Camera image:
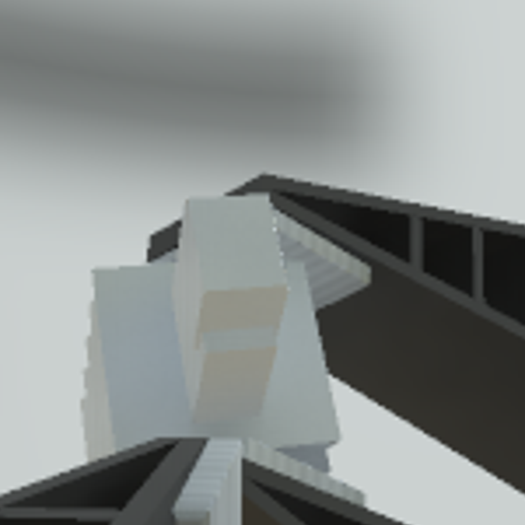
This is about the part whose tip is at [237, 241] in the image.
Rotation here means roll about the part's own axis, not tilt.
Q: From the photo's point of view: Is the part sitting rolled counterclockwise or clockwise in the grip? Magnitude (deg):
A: counterclockwise, 12 deg

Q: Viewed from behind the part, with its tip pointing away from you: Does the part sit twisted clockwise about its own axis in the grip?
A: yes
